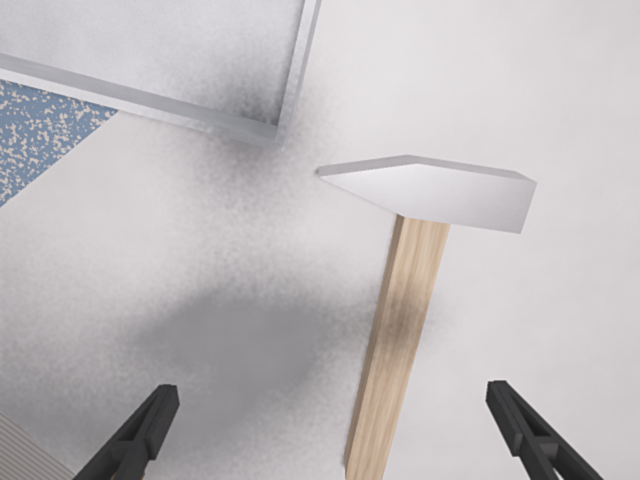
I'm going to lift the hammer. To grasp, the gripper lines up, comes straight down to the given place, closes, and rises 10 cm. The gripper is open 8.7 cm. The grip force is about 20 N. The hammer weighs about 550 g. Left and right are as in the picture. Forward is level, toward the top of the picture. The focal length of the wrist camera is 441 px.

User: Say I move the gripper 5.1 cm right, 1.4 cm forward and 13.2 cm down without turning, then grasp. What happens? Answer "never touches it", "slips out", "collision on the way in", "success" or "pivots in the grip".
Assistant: collision on the way in
